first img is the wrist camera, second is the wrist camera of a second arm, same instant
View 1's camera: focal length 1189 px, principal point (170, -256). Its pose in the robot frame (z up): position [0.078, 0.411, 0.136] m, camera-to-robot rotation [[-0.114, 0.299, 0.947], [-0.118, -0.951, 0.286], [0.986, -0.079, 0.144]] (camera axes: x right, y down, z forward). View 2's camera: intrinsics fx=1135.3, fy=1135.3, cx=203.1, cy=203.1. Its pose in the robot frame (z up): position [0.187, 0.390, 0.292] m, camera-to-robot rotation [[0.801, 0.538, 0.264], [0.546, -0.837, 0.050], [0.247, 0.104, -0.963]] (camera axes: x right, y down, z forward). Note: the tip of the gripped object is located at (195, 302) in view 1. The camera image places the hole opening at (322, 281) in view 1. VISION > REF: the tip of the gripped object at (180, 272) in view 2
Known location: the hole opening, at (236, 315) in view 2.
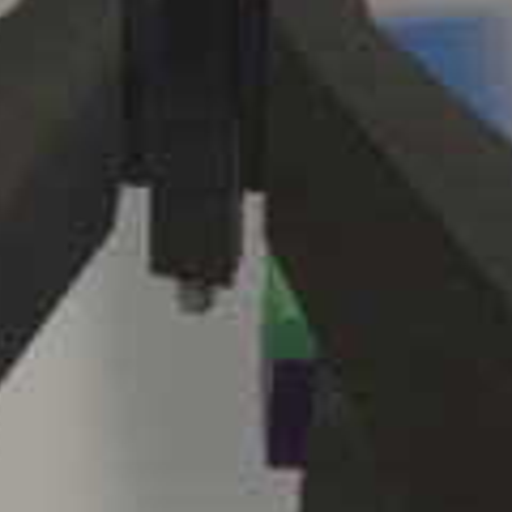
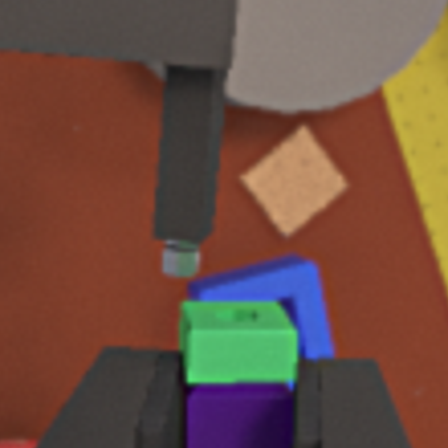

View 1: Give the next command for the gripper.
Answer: Tilt the gripped object's back end 4° closer to the camera, pivoting on its tip. Turn it 16° counterclockwise, as seen from its back end. Shift the gripped object 14.7 mm right and 7.1 mm farther from the camera. Then slide it straight in.
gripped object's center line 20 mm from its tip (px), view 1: (198, 146)
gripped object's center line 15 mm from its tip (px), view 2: (190, 155)
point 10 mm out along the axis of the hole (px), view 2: (238, 229)
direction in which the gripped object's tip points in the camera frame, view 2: [-0.09, 0.99, 0.15]
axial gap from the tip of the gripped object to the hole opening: 1.4 mm
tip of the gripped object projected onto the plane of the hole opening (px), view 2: (179, 283)
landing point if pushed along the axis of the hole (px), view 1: (195, 312)
